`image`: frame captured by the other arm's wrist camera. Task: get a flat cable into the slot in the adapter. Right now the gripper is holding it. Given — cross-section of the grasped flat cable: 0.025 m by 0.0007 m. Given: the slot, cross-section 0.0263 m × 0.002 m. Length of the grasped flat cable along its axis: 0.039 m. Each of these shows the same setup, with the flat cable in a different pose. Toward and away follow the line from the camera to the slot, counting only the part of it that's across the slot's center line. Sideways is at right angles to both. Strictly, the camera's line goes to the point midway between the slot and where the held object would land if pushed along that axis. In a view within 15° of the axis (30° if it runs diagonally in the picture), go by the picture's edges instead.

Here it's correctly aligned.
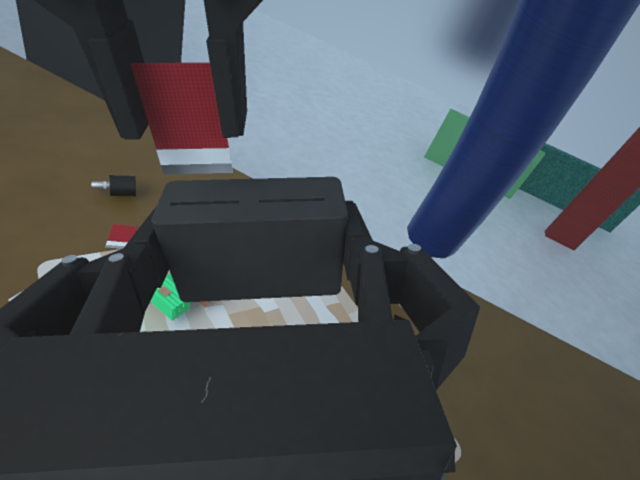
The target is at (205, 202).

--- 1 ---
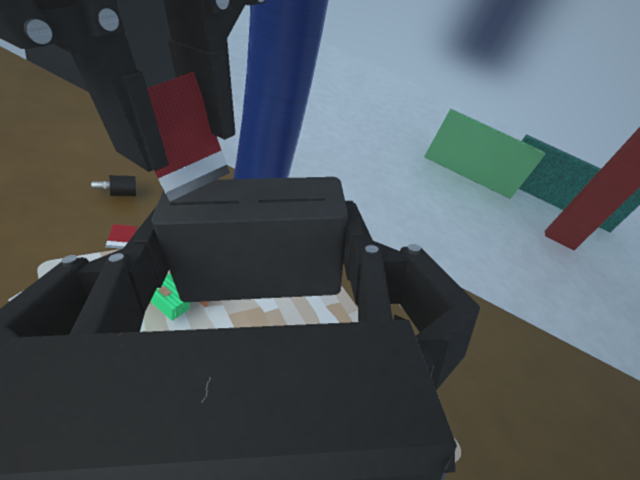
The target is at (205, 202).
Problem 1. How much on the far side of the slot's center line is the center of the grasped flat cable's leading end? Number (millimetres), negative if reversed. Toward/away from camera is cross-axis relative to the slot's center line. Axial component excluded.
1
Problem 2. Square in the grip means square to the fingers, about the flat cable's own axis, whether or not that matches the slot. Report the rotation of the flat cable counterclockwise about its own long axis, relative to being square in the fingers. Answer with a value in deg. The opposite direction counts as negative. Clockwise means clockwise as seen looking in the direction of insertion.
-15
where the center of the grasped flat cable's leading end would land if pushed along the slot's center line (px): (204, 201)
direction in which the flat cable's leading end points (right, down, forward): [0.14, 0.73, 0.67]

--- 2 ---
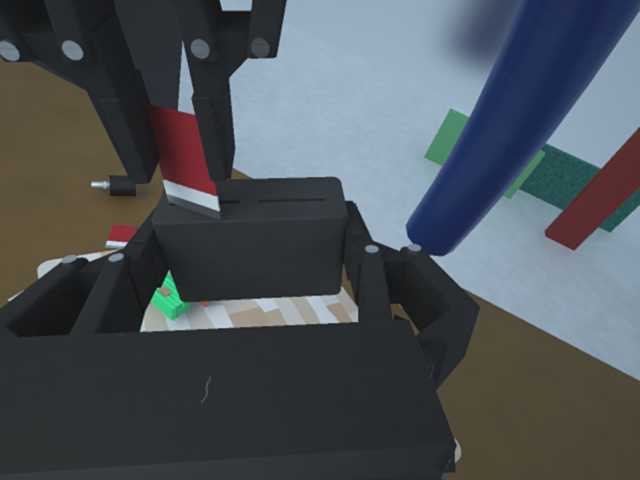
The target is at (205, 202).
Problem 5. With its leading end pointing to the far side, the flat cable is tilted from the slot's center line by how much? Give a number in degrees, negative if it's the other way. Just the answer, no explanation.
-3
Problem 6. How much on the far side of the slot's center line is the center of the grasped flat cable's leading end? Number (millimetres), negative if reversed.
-5
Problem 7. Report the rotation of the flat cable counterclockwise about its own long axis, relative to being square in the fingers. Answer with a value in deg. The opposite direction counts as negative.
-31
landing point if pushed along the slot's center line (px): (194, 211)
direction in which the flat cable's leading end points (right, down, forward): [-0.03, 0.78, 0.63]

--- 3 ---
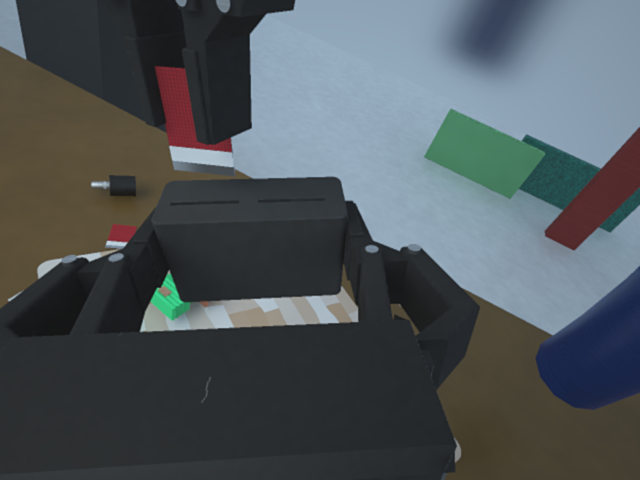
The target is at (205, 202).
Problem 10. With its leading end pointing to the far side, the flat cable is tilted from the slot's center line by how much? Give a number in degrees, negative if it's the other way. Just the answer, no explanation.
-4
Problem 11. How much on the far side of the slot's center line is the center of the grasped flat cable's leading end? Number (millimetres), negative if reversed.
9
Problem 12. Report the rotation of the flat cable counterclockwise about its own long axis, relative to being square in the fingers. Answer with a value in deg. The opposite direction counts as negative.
23
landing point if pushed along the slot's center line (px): (208, 189)
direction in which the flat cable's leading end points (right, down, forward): [-0.04, 0.80, 0.60]

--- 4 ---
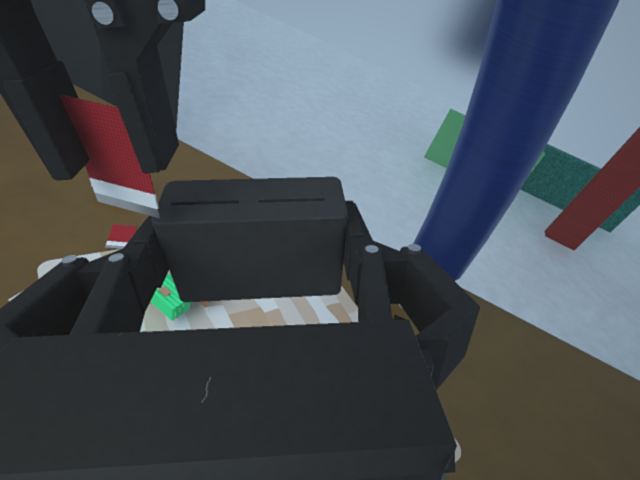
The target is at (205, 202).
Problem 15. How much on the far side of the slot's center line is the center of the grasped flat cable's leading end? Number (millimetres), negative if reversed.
-1
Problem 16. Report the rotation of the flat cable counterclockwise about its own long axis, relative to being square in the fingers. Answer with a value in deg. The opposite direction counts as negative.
-21
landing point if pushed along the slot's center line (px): (134, 222)
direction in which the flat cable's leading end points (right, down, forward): [-0.10, 0.74, 0.66]

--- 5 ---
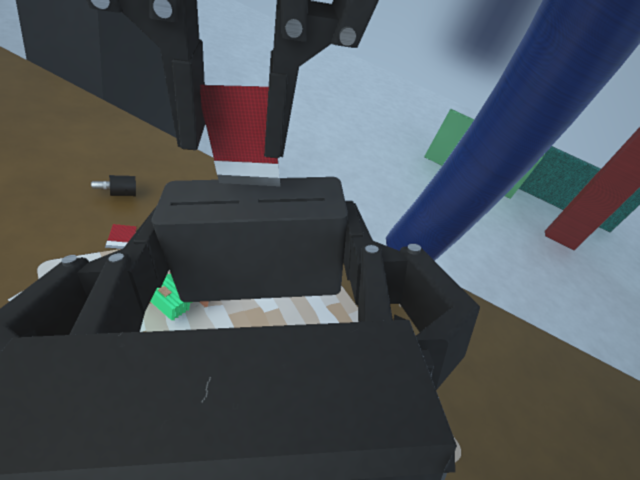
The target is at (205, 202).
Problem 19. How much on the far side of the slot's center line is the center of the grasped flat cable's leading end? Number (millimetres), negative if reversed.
1
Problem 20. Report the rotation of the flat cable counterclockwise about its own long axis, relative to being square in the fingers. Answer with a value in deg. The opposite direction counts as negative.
-12
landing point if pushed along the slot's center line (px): (251, 194)
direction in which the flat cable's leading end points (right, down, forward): [0.02, 0.74, 0.67]

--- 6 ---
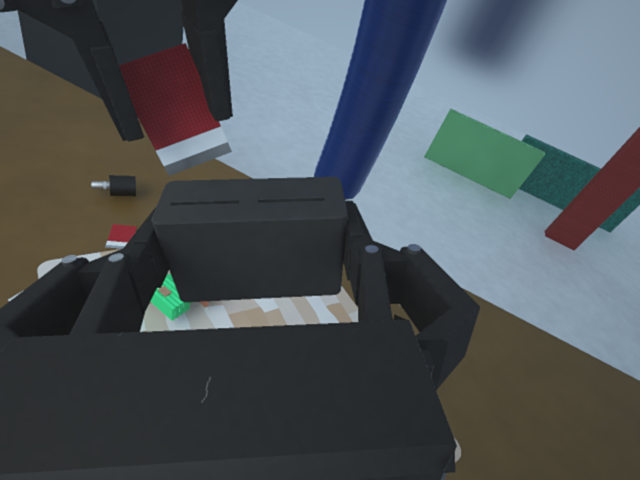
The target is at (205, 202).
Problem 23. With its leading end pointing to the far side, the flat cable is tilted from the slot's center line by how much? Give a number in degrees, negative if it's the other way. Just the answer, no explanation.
-16
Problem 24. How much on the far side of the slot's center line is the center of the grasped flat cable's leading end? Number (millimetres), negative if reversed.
5
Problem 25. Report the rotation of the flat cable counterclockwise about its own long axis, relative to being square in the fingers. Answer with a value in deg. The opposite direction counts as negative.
-9
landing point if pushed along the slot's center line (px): (207, 194)
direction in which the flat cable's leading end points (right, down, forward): [0.28, 0.82, 0.51]

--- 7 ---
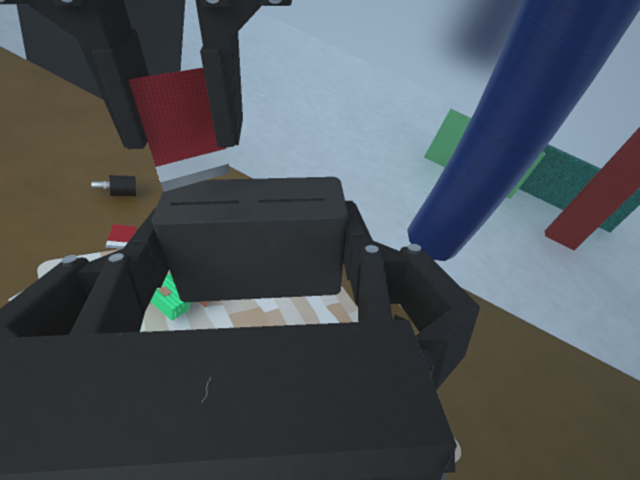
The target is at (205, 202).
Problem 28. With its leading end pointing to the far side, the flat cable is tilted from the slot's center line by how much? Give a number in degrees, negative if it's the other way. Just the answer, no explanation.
0
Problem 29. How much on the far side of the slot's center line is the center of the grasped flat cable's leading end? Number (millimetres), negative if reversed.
-3
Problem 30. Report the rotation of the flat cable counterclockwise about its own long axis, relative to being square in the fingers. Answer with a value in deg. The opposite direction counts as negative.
27
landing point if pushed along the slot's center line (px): (203, 206)
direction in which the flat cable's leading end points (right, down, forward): [-0.02, 0.74, 0.67]
